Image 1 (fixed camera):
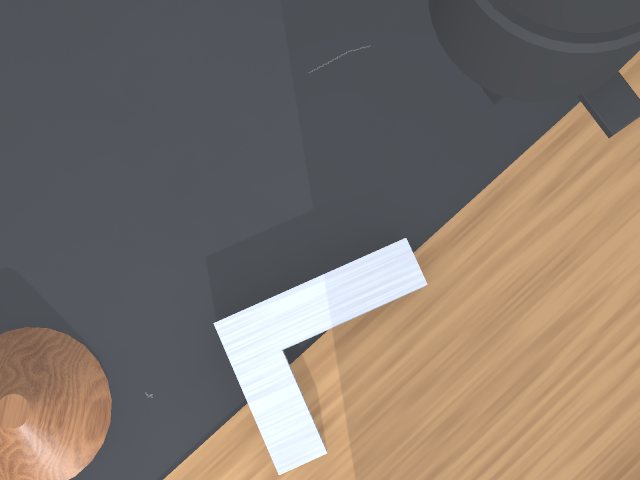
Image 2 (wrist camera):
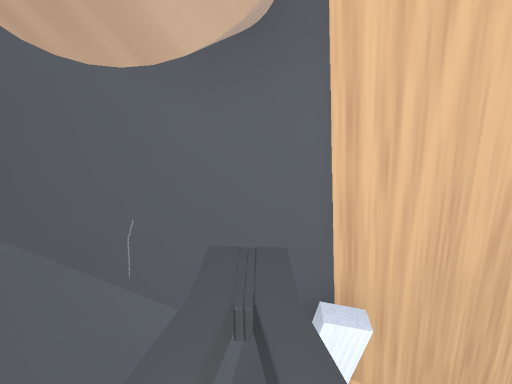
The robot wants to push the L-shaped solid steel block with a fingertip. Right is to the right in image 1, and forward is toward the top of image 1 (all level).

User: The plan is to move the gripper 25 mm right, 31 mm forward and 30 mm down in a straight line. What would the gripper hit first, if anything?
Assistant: Nothing
